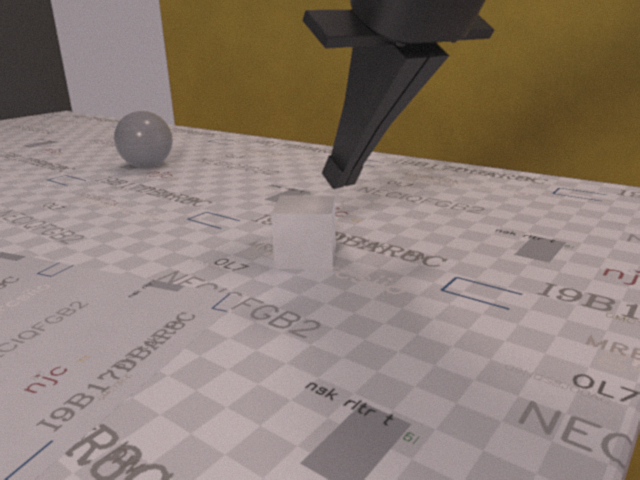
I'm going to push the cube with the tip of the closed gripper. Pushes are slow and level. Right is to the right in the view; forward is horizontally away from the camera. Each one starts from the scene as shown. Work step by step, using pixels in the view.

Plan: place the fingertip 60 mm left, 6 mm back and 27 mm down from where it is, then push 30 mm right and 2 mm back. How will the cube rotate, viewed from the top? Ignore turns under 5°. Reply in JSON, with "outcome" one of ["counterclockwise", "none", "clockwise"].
Center of mass: [305, 231]
Path: [244, 224] to [291, 224]
Looking along the push, its line passes 16 mm left of the center of mass.
Pushing on the left turns it clockwise.
Answer: {"outcome": "clockwise"}

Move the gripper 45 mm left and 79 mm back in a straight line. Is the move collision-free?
Path of the gripper's tip: [338, 178] to [251, 224]
Height above the table: 42 mm to 42 mm
Nothing is in the way.
Answer: Yes.
